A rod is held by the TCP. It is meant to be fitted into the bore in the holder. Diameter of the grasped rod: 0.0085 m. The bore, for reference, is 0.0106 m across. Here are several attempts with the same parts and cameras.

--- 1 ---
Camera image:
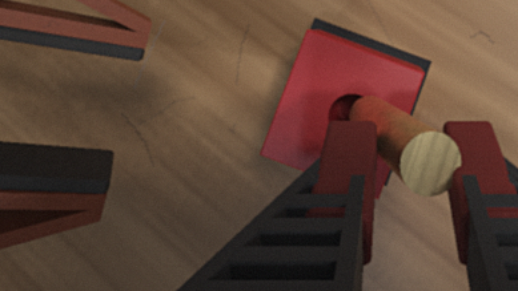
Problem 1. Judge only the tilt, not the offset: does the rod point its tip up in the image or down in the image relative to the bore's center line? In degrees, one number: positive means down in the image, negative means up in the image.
0.5
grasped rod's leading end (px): (369, 115)

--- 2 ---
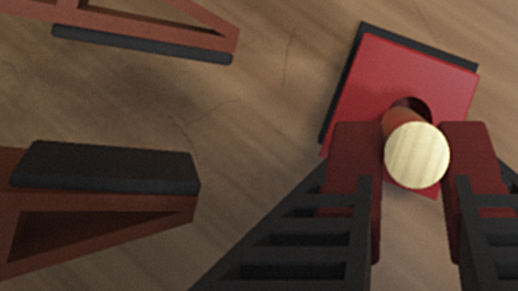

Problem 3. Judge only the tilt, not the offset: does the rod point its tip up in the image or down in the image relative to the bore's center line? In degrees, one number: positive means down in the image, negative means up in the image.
5.6
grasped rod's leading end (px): (400, 126)

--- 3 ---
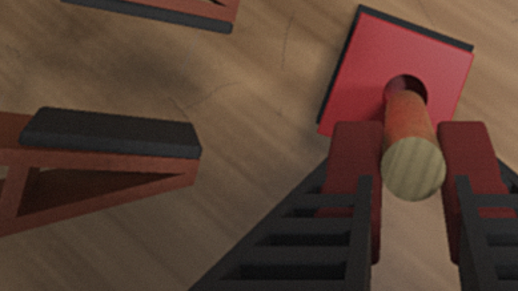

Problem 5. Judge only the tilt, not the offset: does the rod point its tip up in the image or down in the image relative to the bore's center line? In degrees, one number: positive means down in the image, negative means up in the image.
-1.9
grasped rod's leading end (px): (405, 110)

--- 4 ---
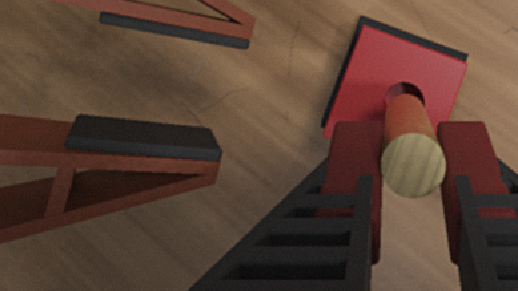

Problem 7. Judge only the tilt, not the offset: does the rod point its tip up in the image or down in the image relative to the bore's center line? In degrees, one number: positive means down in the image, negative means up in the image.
0.0
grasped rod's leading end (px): (405, 114)

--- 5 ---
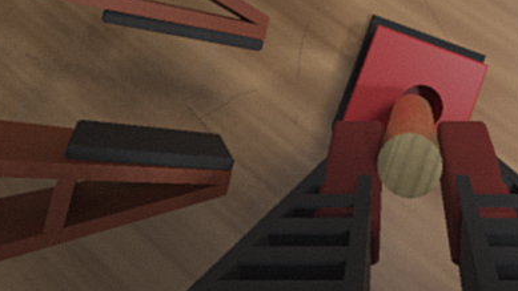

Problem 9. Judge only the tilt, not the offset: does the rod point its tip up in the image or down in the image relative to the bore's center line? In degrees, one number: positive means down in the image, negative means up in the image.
-0.1
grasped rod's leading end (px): (411, 114)

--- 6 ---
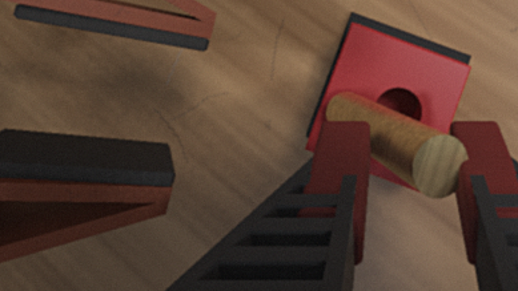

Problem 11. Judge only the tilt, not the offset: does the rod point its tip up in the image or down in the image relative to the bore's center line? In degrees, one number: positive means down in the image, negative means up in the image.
-1.8
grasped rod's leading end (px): (345, 112)

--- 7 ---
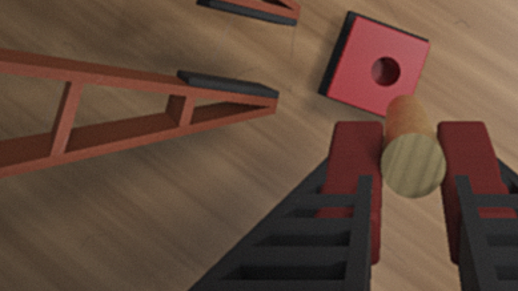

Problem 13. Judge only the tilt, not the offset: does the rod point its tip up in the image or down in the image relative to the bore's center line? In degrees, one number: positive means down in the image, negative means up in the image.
-1.2
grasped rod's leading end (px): (405, 114)

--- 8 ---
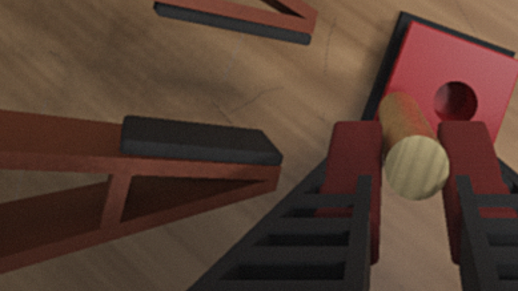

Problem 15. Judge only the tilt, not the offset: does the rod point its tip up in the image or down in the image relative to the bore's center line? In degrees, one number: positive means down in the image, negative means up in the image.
-1.2
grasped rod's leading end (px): (398, 111)
